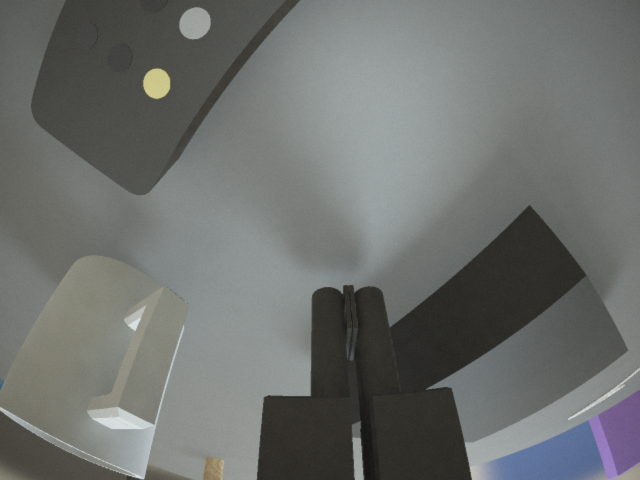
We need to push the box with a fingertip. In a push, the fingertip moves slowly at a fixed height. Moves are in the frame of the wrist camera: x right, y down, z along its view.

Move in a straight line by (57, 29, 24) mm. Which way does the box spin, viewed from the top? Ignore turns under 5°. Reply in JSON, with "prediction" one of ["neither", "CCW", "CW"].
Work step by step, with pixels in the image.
The push goes from (346, 302) to (456, 347).
In the image, it goes mostly right.
The center of mass is at (498, 371). Projected to the push's height, it's at (495, 361).
The push's line passes through the center of mass.
Pushing right, through the center of mass, slides it with almost no turn.
Answer: {"prediction": "neither"}
